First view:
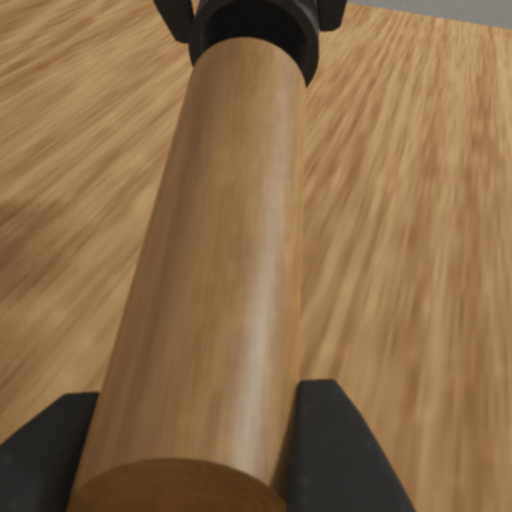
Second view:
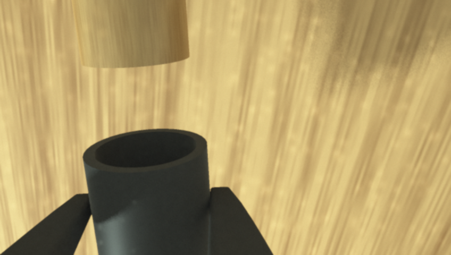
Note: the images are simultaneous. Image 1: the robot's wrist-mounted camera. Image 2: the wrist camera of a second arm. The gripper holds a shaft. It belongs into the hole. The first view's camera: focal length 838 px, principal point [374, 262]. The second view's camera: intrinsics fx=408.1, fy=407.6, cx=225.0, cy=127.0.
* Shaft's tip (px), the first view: [247, 93]
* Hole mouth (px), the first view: [254, 51]
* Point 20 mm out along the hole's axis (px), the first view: [249, 81]
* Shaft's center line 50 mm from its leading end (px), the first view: [232, 197]
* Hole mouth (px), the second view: [146, 147]
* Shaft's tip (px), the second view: [136, 59]
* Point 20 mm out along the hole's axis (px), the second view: [139, 83]
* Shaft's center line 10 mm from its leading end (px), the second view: [132, 22]
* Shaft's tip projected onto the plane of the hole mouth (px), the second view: [146, 147]
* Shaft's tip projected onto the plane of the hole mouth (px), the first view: [254, 51]

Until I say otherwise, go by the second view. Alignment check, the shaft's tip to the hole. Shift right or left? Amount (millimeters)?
0.0 mm
